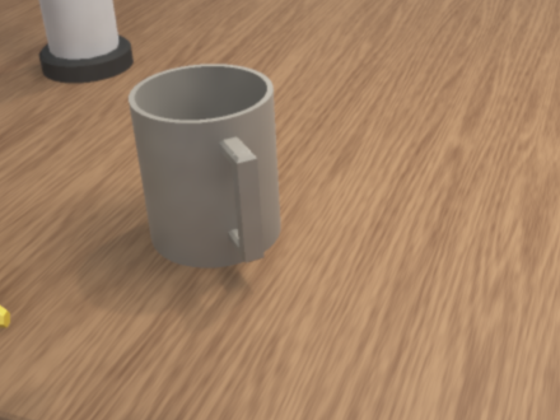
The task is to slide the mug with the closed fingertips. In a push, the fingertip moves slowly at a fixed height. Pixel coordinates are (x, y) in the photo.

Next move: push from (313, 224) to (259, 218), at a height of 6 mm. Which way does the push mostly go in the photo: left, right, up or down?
left

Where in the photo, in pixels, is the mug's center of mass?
(213, 178)

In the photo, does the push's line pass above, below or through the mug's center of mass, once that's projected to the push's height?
Above it

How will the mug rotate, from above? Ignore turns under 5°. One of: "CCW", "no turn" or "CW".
CCW
